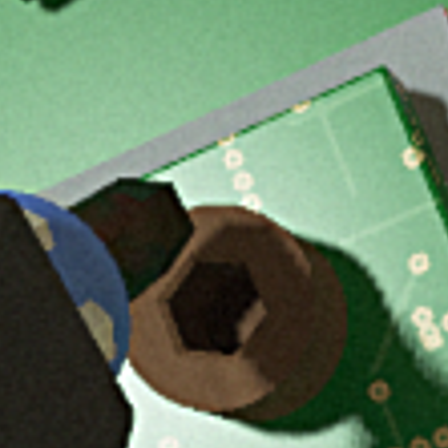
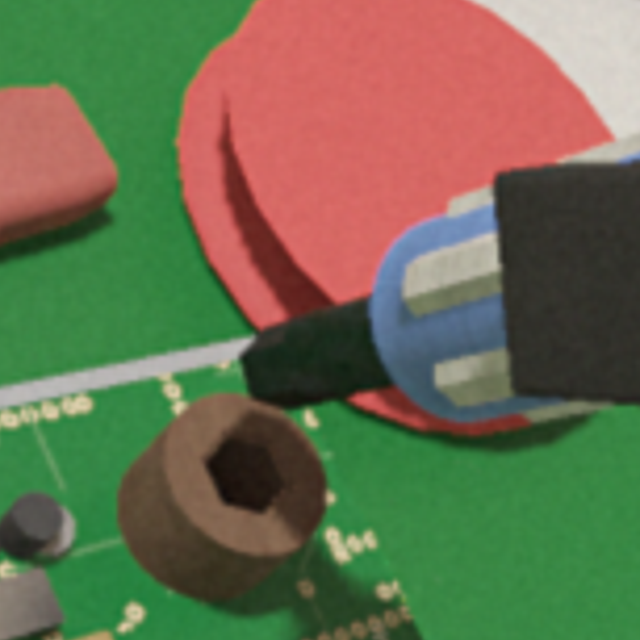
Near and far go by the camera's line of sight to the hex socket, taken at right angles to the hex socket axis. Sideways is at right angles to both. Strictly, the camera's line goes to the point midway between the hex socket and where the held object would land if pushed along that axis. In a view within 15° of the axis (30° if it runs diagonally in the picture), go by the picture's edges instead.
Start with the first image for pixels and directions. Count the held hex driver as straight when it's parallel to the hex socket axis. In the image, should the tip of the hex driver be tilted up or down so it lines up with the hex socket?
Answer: down
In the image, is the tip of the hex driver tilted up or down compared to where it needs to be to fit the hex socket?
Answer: up
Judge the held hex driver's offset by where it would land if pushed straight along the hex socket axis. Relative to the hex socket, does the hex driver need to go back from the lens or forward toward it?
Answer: Forward toward the lens, 4.8 mm.
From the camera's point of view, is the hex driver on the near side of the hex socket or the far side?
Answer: The far side.
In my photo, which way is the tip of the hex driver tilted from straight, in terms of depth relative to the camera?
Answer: Away from the camera
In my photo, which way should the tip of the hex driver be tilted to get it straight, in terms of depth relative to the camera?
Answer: Toward the camera
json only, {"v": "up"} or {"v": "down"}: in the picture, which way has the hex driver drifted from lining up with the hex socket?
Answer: {"v": "up"}
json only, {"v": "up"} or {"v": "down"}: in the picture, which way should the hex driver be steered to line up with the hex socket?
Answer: {"v": "down"}
